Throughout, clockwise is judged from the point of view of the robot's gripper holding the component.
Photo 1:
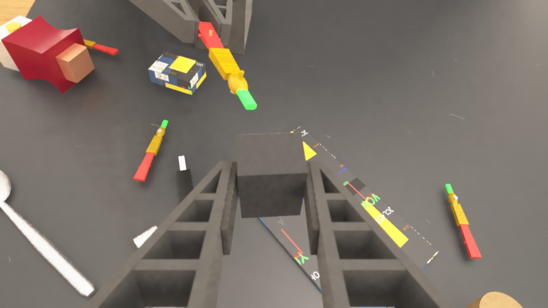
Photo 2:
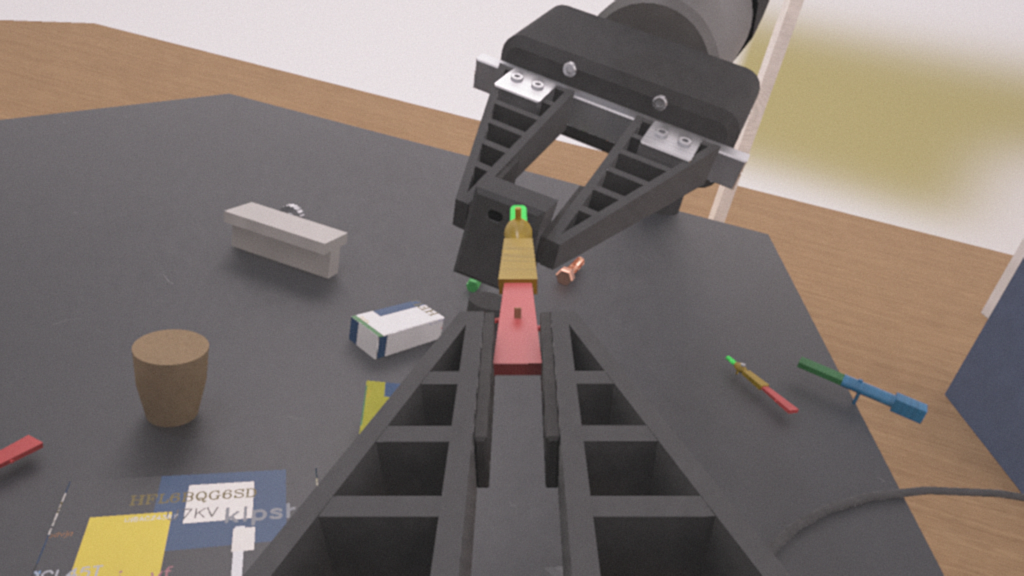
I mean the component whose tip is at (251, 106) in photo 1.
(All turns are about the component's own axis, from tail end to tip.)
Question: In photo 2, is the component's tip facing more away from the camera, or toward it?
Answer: Away
